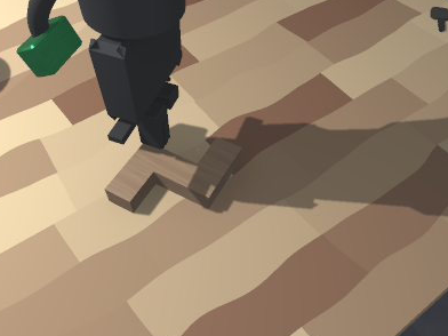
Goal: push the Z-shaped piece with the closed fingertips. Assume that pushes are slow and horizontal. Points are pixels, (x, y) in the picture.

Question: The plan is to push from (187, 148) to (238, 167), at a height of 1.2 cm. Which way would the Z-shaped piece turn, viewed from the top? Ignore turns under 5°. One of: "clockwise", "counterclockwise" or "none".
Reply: clockwise

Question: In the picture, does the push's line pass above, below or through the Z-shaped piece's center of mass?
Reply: Above it

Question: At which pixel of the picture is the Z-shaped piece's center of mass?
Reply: (176, 174)

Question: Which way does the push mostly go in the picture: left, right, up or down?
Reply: right
